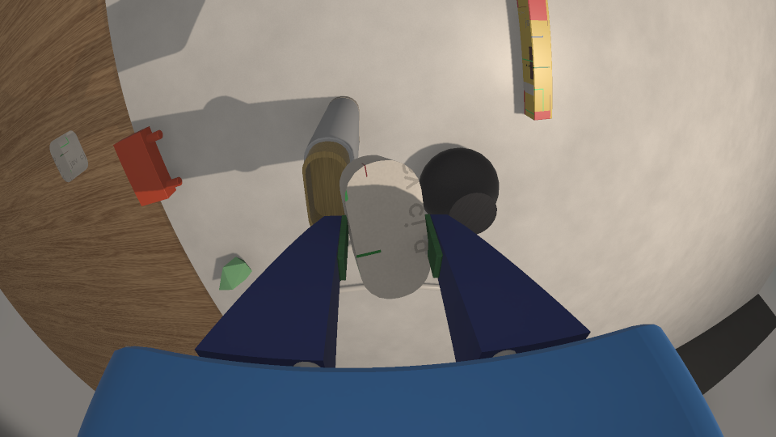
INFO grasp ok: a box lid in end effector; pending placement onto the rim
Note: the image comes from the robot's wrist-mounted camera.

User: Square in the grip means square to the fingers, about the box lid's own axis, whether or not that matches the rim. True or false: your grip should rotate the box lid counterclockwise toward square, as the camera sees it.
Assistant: False

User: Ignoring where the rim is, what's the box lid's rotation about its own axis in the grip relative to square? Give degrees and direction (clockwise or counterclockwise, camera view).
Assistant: 10° counterclockwise

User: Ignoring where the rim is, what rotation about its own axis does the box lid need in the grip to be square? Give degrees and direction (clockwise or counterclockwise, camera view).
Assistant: 10° clockwise

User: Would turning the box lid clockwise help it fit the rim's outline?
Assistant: Yes.

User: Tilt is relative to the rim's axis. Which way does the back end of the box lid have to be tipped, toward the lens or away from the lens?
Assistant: Away from the lens

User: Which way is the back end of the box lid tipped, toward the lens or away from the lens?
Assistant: Toward the lens

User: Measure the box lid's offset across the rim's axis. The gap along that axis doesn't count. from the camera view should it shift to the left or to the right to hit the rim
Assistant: to the left

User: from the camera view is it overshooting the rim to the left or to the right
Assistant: to the right

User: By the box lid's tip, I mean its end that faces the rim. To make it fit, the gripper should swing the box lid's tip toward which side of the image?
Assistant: Right

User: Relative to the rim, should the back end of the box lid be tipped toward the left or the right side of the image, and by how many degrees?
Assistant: Toward the left side, 7 degrees

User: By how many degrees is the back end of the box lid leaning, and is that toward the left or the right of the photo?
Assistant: 7°, toward the right.
